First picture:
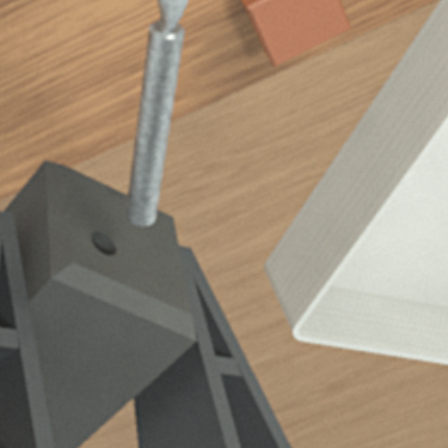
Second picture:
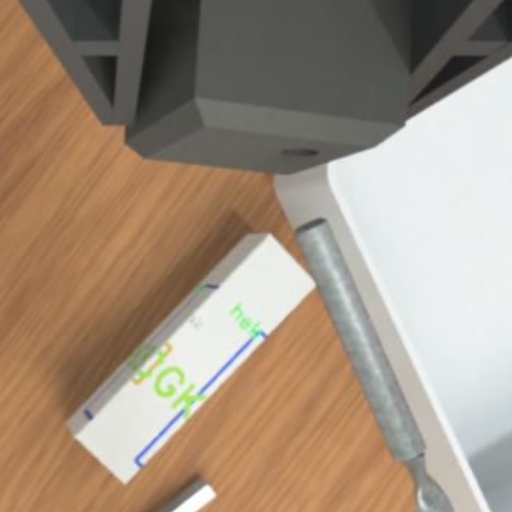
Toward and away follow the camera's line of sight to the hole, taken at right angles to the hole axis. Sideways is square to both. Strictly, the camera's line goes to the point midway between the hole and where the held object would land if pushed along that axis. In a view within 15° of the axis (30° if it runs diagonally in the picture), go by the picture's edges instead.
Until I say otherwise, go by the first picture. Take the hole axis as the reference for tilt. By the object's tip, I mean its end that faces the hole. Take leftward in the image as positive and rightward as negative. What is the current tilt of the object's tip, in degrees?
-25°
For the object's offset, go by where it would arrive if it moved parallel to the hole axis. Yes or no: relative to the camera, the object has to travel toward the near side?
No
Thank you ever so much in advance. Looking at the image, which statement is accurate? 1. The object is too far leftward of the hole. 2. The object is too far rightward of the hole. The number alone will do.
2
